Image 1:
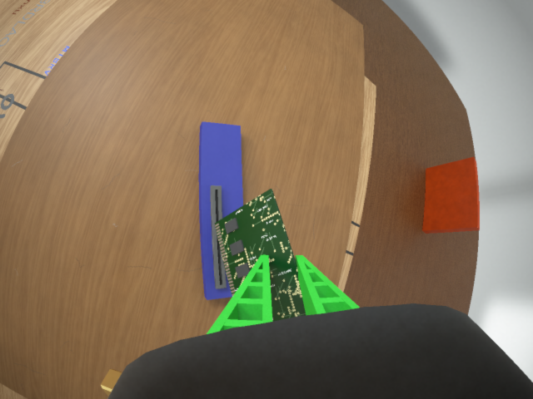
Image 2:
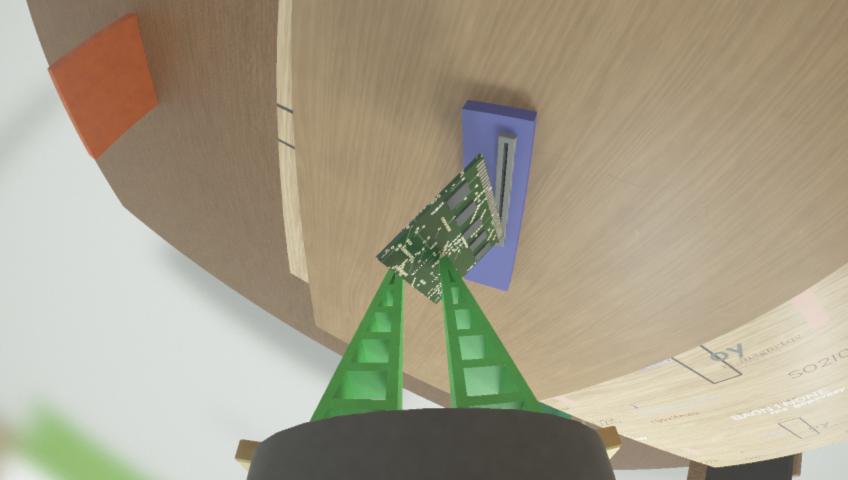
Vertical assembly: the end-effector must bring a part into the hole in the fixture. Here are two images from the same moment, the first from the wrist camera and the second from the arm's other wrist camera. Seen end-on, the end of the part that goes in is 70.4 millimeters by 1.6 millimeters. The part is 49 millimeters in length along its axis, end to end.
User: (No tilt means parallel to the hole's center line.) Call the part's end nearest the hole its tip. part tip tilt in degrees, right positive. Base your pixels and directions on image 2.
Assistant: 22
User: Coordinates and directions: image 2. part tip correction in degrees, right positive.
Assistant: -22
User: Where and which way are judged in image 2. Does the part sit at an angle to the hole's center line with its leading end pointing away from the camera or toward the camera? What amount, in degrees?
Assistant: Toward, 27°
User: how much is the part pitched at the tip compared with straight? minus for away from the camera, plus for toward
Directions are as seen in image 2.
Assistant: +27°
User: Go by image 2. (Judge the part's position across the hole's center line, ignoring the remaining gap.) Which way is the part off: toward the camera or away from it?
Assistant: Toward the camera, 23.1 mm.
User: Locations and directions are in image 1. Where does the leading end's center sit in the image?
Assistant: (227, 275)
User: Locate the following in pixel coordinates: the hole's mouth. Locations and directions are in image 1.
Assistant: (218, 237)
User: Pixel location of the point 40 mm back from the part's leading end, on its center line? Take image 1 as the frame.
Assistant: (277, 256)
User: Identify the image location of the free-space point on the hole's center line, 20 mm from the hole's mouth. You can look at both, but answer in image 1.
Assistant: (225, 238)
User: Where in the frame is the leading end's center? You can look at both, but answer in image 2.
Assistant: (494, 202)
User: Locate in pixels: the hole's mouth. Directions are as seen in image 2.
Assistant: (501, 199)
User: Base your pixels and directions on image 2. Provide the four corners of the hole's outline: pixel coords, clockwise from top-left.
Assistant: (503, 144), (508, 145), (498, 241), (495, 241)
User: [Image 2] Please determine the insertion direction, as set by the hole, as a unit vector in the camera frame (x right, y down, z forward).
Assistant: [0.40, -0.74, 0.54]
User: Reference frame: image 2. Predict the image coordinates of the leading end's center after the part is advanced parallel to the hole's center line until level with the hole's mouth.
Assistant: (508, 165)
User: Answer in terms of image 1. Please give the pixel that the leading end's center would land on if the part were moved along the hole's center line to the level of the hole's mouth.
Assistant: (217, 269)
